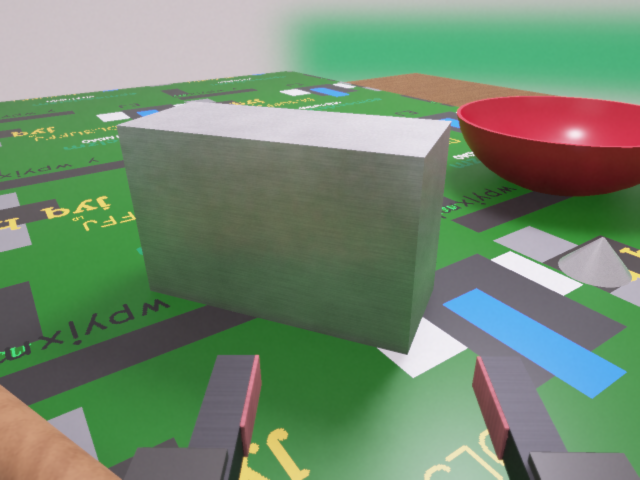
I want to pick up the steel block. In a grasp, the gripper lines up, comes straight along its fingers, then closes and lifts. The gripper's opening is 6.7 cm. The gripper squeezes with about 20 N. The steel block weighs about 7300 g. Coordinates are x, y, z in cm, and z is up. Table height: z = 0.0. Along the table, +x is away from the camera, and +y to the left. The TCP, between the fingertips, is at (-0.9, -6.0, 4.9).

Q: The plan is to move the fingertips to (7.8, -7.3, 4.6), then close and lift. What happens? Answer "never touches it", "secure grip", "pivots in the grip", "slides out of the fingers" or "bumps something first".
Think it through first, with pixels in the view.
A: Open fingertips: (306, 247) and (447, 247)
Their height above the table: 4.6 cm
Way in: a finger hits the steel block at (305, 240).
Answer: bumps something first
